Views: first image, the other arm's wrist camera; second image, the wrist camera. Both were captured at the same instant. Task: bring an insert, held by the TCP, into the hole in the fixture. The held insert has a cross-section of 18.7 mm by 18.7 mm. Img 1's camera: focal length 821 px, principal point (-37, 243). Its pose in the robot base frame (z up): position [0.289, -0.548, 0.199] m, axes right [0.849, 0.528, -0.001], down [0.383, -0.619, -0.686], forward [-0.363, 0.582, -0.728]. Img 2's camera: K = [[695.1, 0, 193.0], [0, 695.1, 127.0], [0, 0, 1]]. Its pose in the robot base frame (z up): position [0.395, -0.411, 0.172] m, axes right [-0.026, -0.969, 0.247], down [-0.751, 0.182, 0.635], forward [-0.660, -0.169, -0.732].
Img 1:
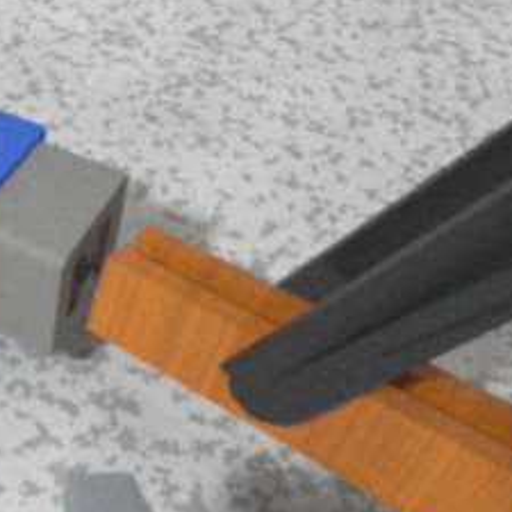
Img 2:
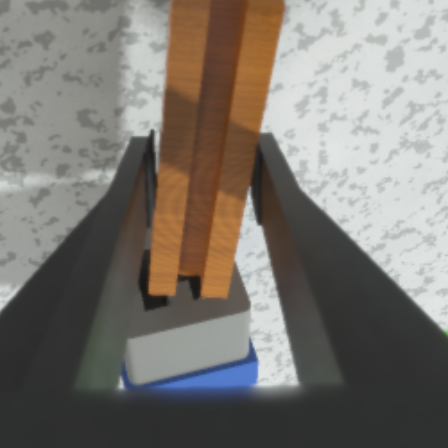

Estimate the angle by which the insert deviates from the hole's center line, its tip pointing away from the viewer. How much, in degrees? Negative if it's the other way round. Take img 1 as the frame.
5
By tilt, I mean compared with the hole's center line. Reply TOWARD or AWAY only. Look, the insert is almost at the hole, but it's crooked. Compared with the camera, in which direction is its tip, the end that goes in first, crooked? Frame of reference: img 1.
AWAY
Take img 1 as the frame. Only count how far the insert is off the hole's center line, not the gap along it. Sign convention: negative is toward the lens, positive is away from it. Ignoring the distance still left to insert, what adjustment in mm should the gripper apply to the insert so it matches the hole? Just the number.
5.3
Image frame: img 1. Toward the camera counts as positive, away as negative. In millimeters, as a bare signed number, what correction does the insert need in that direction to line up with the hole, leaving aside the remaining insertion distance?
-5.3
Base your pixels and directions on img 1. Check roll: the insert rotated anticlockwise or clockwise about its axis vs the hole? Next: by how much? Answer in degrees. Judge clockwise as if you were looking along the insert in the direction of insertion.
14° clockwise
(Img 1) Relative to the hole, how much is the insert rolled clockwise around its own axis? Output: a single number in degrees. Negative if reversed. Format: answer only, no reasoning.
14
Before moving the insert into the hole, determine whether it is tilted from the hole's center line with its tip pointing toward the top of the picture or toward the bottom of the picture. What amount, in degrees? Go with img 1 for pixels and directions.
5° up
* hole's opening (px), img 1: (89, 266)
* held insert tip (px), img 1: (118, 275)
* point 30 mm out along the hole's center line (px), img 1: (219, 323)
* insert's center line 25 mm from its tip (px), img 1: (226, 333)
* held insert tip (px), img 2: (187, 264)
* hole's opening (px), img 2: (173, 271)
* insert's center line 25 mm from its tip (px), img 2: (197, 194)
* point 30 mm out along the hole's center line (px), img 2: (167, 192)
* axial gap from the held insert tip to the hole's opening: 7.5 mm
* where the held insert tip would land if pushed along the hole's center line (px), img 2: (188, 283)
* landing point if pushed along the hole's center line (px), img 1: (86, 261)
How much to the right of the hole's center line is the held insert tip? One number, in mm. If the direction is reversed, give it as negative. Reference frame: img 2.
3.7
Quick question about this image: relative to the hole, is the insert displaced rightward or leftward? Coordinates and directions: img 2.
It's displaced rightward.
